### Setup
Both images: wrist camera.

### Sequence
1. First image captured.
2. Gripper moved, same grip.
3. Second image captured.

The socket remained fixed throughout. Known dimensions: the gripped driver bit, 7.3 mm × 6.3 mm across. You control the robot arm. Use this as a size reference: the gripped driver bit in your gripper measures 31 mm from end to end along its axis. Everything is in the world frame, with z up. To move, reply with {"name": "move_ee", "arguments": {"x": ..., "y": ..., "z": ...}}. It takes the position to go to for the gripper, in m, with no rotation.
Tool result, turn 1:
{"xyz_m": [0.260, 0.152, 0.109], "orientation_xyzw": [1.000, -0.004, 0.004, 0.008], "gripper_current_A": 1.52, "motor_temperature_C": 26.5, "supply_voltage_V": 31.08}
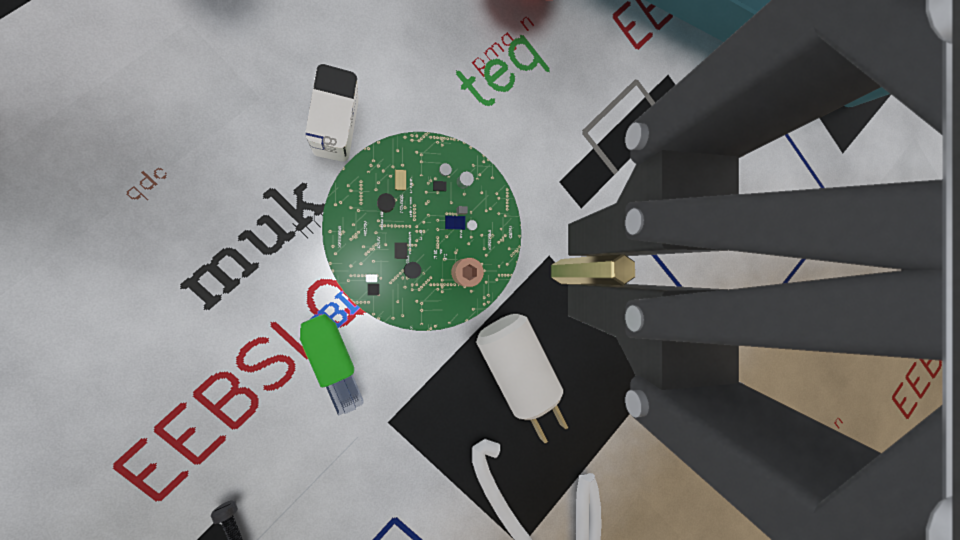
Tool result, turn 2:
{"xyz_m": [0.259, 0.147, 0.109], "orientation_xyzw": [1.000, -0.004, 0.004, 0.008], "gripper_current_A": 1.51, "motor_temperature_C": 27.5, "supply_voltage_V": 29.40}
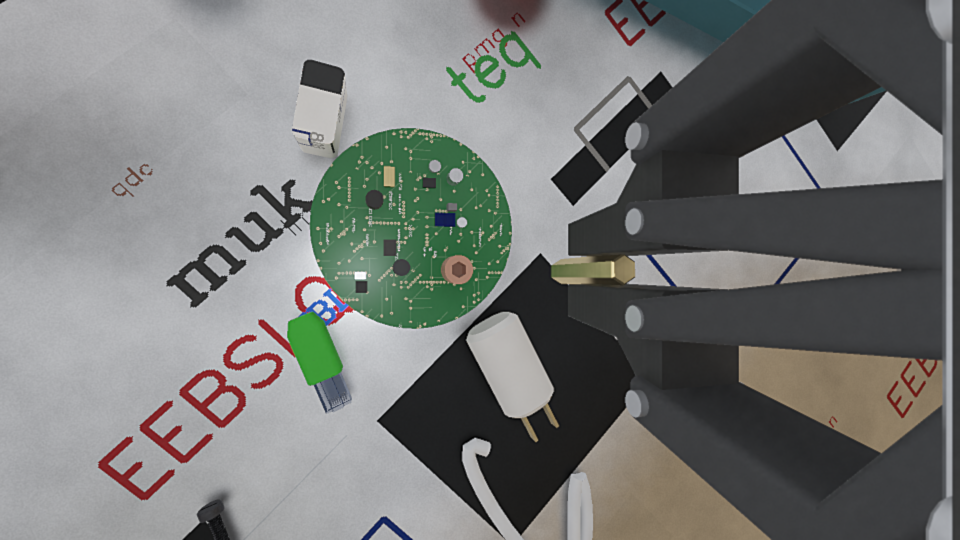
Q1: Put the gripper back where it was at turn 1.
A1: {"name": "move_ee", "arguments": {"x": 0.260, "y": 0.152, "z": 0.109}}
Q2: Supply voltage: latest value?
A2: 29.40 V
